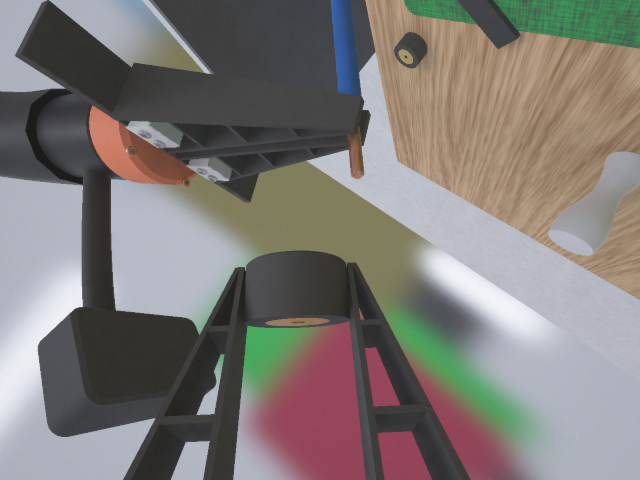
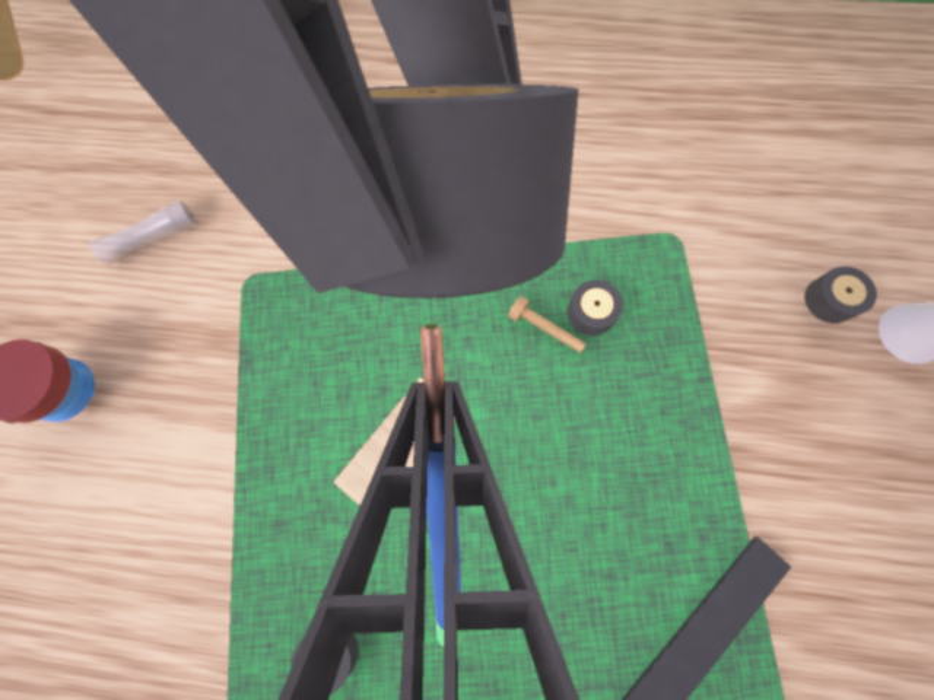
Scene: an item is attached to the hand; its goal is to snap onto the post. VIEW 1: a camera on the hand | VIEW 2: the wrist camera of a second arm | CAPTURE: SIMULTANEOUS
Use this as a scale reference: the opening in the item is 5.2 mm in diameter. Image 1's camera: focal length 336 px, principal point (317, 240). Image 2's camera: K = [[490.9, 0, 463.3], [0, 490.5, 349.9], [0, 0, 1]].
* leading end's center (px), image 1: (296, 265)
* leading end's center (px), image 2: (438, 248)
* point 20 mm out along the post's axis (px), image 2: (425, 241)
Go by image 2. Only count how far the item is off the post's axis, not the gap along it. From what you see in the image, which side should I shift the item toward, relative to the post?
The left
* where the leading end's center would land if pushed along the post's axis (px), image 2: (445, 399)
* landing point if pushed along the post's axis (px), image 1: (295, 199)
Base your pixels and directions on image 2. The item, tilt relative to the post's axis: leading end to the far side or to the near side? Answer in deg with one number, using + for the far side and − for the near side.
0
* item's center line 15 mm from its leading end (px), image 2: (432, 140)
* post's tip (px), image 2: (431, 326)
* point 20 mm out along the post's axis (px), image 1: (362, 227)
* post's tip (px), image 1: (357, 176)
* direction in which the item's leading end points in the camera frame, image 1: [-0.04, -0.94, 0.35]
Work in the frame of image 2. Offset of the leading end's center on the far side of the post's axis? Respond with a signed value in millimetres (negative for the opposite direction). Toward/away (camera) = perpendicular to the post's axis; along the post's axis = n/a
-28.2
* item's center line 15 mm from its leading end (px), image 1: (297, 305)
